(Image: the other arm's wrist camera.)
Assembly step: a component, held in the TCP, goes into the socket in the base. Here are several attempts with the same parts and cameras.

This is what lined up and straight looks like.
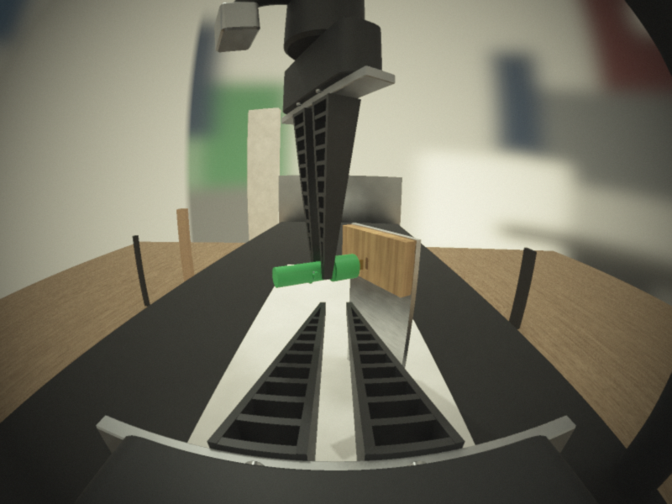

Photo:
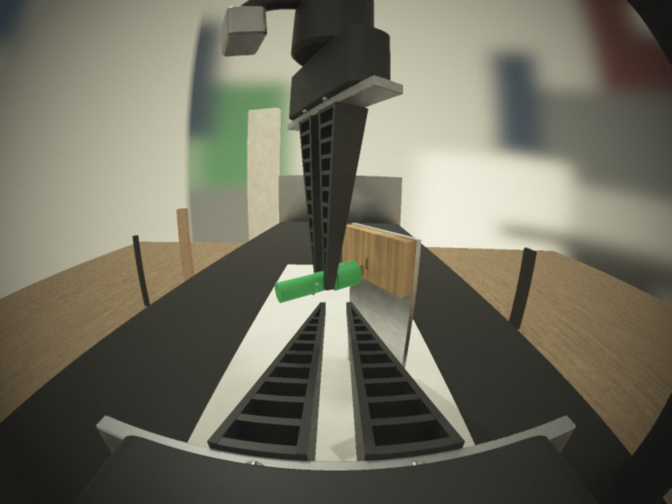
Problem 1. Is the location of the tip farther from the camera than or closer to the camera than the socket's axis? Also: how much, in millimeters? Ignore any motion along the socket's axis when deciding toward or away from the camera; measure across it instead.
Closer, 0.5 mm
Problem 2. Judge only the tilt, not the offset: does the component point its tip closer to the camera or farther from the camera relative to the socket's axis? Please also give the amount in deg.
Farther, 2°
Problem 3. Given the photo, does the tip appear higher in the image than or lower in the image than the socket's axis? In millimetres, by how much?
Lower, 4.5 mm
